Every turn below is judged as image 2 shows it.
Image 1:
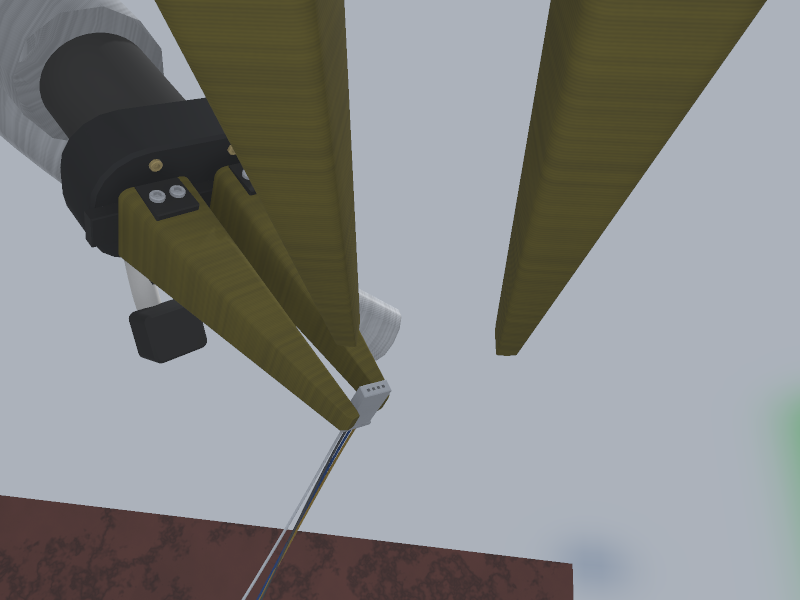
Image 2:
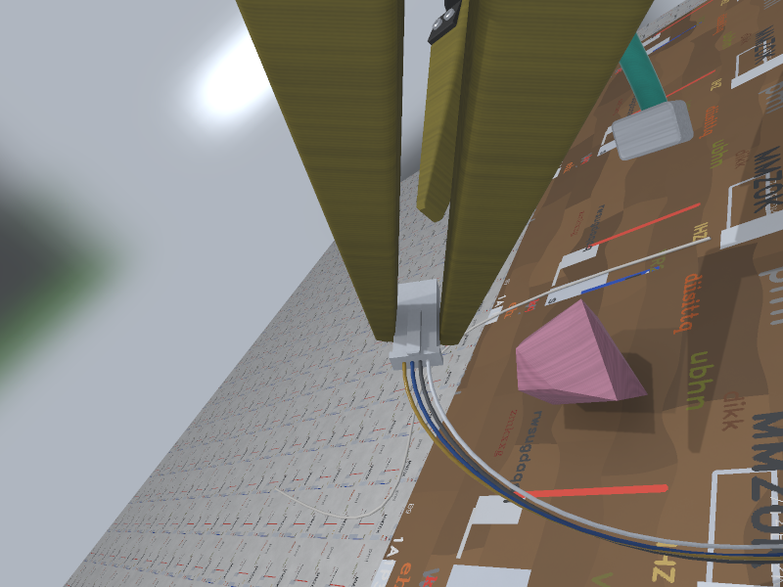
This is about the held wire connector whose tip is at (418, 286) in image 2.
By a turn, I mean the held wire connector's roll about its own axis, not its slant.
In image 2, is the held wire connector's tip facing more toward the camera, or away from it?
away
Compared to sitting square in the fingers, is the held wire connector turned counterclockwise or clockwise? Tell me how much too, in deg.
15° counterclockwise
